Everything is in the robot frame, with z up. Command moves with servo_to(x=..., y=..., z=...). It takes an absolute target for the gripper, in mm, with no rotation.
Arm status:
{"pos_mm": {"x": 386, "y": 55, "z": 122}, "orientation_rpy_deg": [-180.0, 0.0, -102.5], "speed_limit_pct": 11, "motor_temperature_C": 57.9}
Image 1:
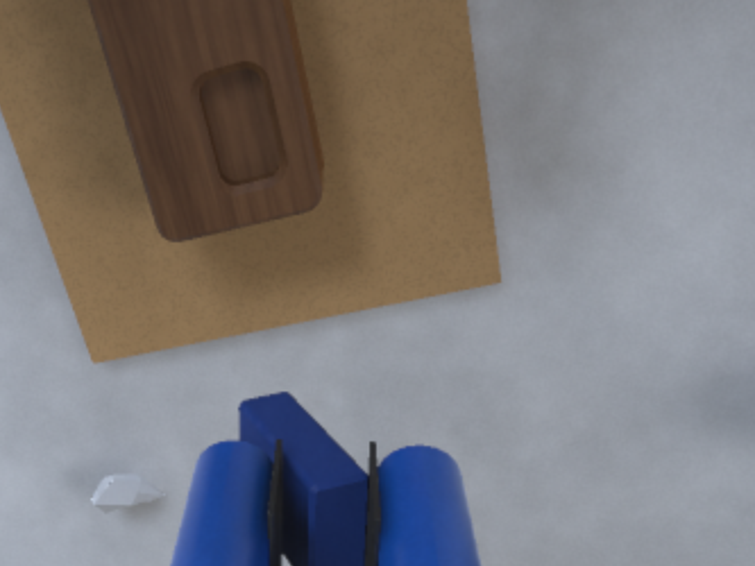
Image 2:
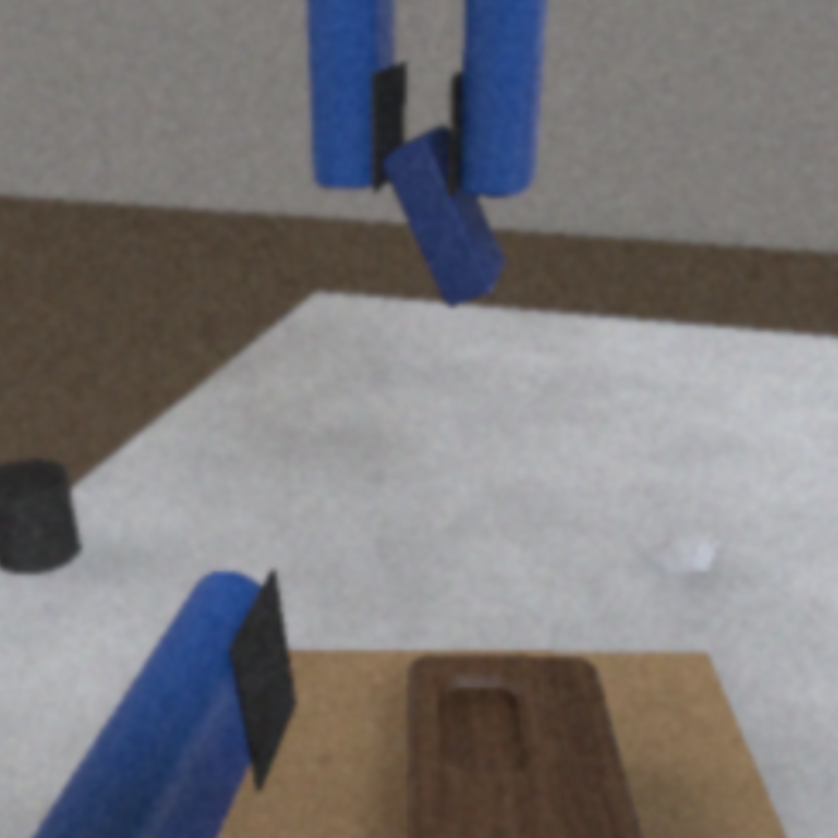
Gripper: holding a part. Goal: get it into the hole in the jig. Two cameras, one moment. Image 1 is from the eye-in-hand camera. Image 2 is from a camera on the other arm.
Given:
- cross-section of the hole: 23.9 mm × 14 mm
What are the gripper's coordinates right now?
{"x": 386, "y": 55, "z": 122}
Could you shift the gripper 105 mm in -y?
servo_to(x=386, y=-50, z=122)
